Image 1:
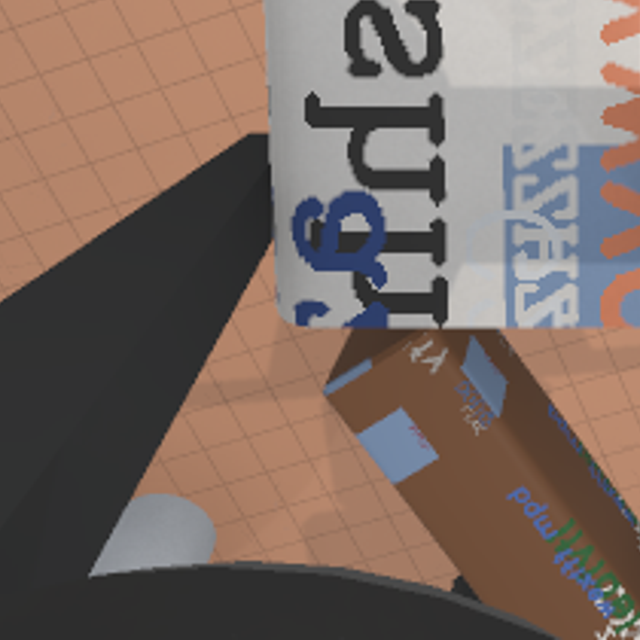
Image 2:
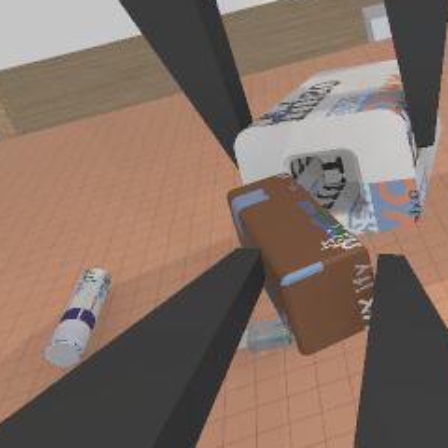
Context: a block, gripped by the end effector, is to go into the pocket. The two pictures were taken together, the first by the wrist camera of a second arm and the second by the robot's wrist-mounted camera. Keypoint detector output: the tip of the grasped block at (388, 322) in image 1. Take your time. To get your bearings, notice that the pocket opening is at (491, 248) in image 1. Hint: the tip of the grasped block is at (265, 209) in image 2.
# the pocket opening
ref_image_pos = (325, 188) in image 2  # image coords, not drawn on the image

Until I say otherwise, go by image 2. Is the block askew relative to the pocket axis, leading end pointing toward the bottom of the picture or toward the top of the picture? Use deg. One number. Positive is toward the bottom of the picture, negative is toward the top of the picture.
4
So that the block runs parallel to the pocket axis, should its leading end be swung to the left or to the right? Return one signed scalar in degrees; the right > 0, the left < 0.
33
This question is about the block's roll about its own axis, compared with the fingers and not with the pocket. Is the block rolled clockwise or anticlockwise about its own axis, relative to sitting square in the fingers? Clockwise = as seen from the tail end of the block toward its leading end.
Anticlockwise
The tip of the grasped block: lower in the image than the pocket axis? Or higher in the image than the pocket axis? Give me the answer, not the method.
Lower
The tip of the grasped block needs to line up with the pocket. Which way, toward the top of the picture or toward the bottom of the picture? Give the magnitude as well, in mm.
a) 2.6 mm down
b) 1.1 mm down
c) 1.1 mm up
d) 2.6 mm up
d
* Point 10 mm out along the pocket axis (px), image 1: (492, 316)
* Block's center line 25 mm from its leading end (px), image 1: (489, 458)
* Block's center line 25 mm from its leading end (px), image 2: (289, 242)
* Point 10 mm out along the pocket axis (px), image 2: (315, 202)
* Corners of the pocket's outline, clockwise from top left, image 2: (286, 161), (350, 153), (363, 215), (300, 222)
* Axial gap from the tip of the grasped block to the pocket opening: 10.9 mm
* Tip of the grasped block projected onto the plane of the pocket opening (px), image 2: (277, 194)
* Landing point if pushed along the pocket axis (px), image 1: (386, 248)
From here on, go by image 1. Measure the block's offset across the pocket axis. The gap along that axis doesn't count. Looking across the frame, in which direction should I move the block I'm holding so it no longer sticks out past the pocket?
To the right.
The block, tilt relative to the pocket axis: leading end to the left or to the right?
Left
